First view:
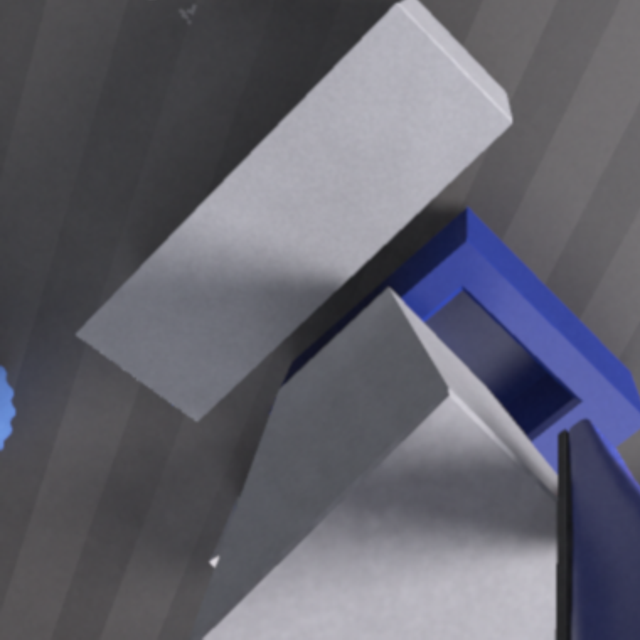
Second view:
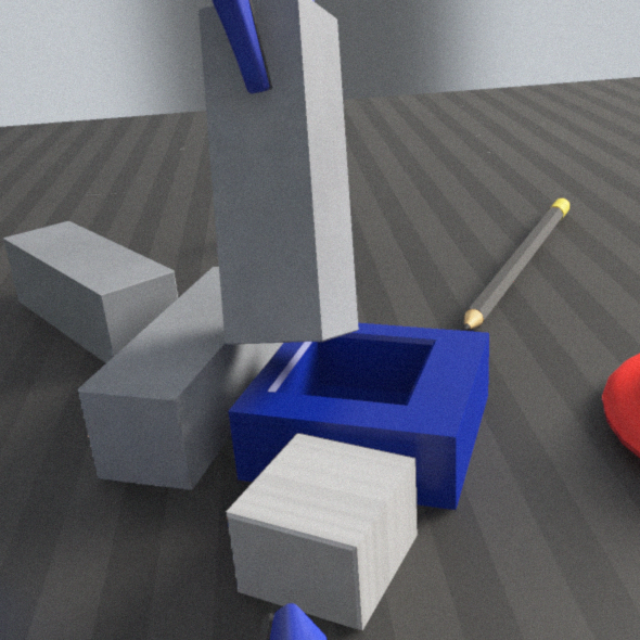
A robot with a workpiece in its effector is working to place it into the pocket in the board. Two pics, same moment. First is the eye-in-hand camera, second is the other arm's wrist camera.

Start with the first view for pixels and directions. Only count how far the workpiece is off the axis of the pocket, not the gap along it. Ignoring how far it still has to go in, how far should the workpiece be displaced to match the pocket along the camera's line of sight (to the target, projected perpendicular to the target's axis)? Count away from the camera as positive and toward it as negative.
+6.7 mm

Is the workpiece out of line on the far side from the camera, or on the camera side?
On the camera side, 6.7 mm.

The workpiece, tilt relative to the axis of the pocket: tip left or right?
left

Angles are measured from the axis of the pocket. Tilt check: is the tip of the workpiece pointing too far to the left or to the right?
left

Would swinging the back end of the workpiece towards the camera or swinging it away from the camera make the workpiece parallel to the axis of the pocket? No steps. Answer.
away

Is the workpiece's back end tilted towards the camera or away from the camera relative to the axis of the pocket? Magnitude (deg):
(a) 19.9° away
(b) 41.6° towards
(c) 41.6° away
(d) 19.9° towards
d

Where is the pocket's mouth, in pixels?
(458, 399)

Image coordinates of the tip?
(385, 387)

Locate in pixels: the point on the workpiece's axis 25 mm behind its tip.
(394, 424)

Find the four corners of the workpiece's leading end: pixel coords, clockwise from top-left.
(279, 389), (388, 287), (484, 385), (382, 487)

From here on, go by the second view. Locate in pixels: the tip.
(294, 337)

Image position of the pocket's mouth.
(356, 364)

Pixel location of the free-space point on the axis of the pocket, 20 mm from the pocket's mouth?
(352, 294)

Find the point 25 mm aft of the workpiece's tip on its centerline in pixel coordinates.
(287, 240)

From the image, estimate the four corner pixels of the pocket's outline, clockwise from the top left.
(316, 331), (431, 341), (403, 402), (273, 389)

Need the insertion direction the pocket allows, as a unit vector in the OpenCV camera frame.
[0.06, 0.90, 0.43]

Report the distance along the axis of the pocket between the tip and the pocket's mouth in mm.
8.4 mm

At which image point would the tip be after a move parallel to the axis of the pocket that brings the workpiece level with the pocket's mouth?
(296, 366)

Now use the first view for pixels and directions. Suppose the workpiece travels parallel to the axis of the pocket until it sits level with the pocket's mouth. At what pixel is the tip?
(390, 364)
